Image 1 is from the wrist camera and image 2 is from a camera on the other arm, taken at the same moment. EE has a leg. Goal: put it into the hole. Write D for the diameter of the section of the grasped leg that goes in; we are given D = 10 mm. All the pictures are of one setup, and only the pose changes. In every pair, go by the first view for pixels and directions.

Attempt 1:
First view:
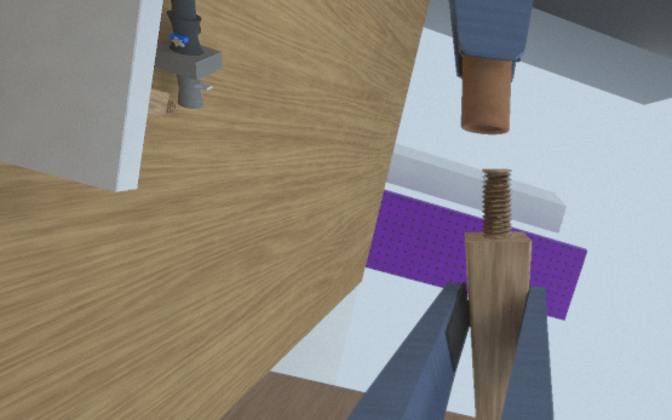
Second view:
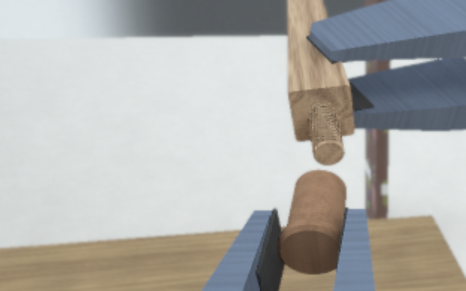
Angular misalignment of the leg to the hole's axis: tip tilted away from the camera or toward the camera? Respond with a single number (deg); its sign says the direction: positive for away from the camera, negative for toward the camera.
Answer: -10
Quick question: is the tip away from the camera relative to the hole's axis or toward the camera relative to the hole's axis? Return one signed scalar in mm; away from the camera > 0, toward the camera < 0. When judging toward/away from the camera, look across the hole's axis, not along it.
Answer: -1.4
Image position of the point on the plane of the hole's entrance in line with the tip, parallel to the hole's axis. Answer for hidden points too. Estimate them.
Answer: (498, 129)
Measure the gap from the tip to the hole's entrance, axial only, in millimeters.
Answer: 12.5 mm

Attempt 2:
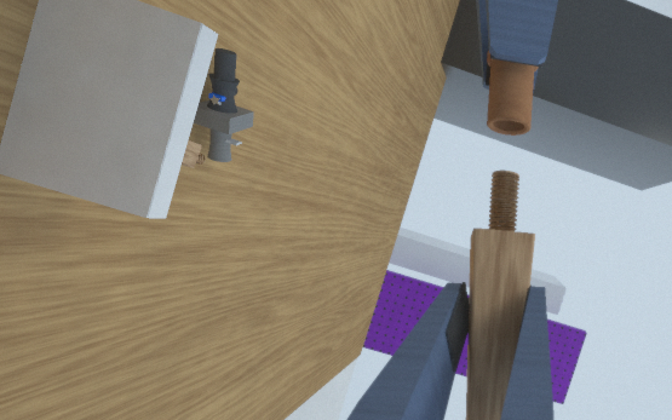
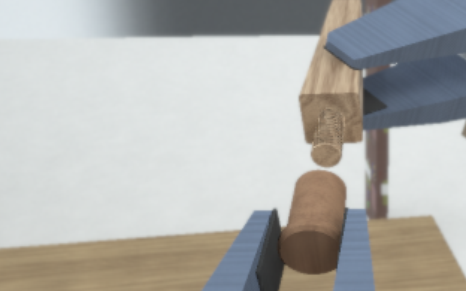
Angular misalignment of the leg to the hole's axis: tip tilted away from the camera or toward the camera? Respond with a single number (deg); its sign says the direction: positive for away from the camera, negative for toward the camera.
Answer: 0
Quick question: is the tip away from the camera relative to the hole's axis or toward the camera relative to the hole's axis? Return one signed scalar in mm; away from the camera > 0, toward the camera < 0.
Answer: 0.0
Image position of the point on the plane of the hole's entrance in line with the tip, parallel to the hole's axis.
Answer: (508, 127)
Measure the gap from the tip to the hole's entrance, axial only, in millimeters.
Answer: 17.0 mm

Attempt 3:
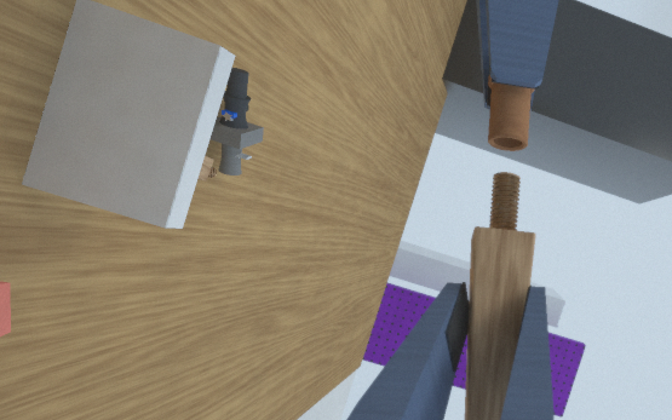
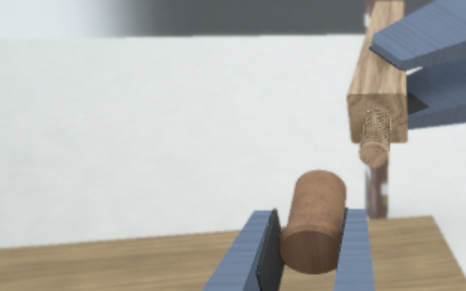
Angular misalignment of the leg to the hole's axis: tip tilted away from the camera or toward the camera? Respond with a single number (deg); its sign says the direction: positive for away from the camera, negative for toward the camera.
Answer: 2
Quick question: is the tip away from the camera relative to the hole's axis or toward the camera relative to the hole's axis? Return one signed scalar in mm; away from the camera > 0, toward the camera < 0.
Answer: -15.1
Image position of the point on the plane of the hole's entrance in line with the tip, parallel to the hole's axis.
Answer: (510, 128)
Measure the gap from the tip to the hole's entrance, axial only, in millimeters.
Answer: 18.0 mm

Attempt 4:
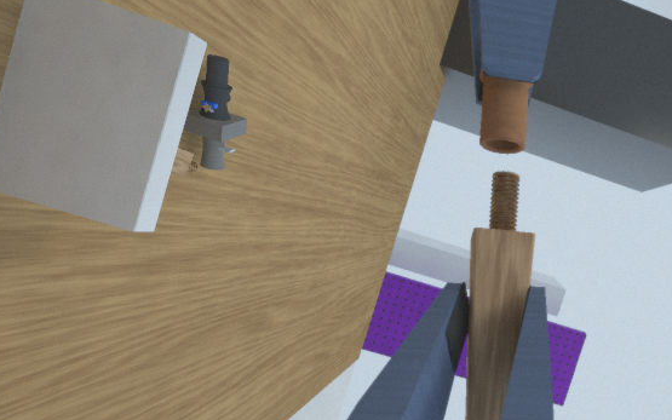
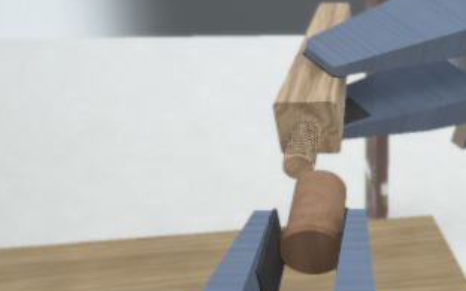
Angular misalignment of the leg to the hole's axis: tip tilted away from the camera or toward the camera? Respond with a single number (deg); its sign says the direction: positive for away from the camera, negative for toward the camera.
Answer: 2
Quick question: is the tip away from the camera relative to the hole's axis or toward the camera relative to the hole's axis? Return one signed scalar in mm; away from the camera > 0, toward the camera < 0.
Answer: 7.7
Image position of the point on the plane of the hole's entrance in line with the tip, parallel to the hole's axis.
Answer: (507, 154)
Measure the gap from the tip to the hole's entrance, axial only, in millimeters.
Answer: 7.5 mm

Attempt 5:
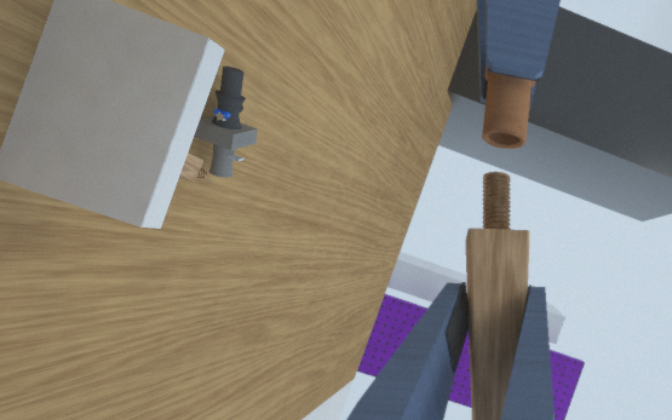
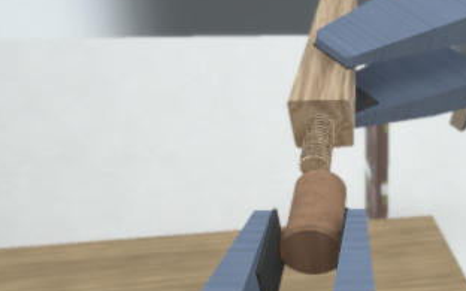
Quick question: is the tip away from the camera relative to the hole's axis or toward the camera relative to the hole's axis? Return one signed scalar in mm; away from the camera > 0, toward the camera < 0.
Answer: 3.2
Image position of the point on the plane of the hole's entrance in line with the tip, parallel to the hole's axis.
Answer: (499, 143)
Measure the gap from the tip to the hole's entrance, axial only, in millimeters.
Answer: 12.2 mm
